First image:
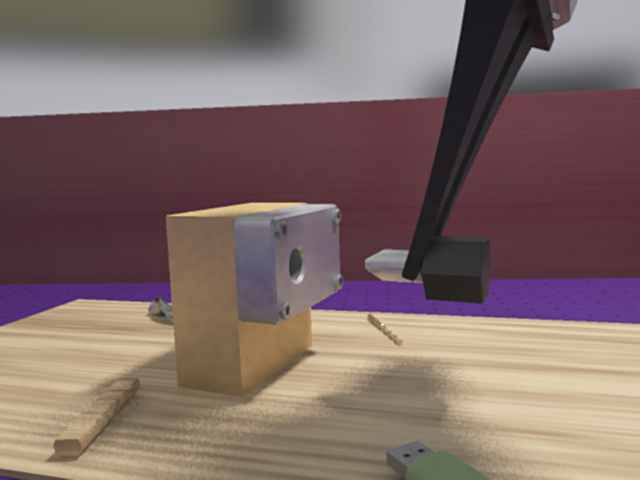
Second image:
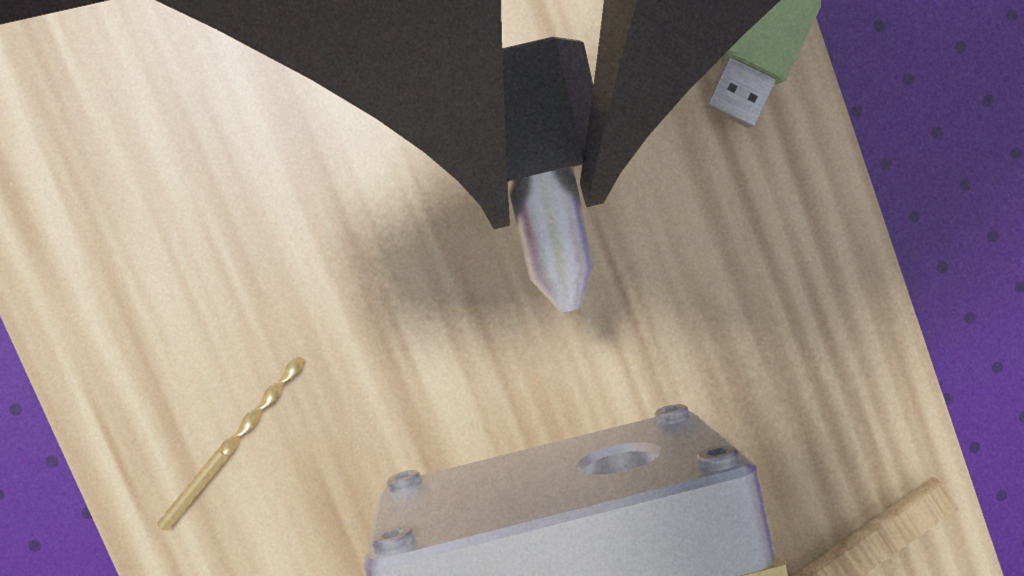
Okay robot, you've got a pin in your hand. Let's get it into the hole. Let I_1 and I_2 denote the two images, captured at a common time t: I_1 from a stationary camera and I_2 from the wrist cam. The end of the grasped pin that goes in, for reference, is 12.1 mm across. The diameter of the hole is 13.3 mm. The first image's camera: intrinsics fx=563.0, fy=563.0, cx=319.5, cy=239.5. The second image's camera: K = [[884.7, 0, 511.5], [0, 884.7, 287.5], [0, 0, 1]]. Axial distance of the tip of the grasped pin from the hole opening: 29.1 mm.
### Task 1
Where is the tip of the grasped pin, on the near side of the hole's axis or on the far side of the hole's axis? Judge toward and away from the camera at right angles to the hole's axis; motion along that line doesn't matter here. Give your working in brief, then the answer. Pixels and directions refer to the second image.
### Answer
The second image: tip at [570, 309], hole at [618, 457]
The first image: tip at [366, 264], hole at [297, 264]
Let g be the gap along the axis, d the offset away from the second image's camera, and s the offset to the right in the second image
s ≈ -2.4 mm
In the second image it looks 27.3 mm out along the axis: 0.95 g + 0.31 d = 27.3
In the first image it looks -1.5 mm across the axis (down is positive): 1.0 d + 0.09 s = -1.5
Solving: g = 29.2 mm, d = -1.3 mm
Answer: near side
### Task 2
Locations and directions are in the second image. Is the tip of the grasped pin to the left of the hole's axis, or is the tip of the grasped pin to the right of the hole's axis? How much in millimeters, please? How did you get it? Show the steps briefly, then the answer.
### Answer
Tip at [570, 309], hole at [618, 457]
Gap along the axis ≈ 29.1 mm
Pushed straight in, it lands at [606, 462]
Its miss has a component of 13.3 px left
Scale that way ≈ 5.45 px/mm
Offset = 13.3 / 5.45 = 2.4 mm
Answer: 2.4 mm left
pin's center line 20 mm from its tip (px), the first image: [416, 266]
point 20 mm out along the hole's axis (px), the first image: [342, 266]
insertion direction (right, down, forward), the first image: [-0.91, -0.03, 0.41]
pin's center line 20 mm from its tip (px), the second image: [545, 200]
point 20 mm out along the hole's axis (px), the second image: [594, 353]
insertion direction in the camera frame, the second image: [0.23, 0.97, 0.10]
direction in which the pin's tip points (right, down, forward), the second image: [0.23, 0.97, 0.10]
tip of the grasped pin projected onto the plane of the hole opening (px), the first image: [300, 261]
